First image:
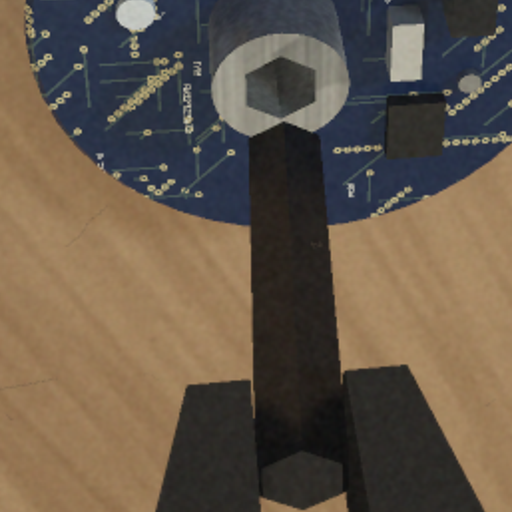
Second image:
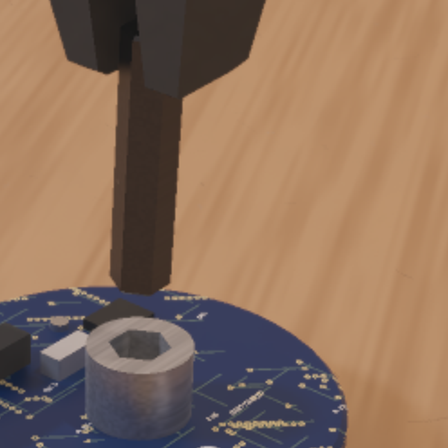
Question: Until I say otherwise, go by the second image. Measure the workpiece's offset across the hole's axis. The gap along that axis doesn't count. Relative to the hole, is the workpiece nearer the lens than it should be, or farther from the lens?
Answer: Nearer
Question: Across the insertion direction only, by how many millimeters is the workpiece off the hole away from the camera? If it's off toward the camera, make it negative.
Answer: -1.3 mm
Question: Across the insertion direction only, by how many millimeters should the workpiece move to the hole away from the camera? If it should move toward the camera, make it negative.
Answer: +1.3 mm
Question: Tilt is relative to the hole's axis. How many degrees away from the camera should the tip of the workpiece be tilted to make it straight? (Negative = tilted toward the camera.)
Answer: -2°
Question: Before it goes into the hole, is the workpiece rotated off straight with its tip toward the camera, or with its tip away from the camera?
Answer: It's rotated with its tip away from the camera.
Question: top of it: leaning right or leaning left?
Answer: right
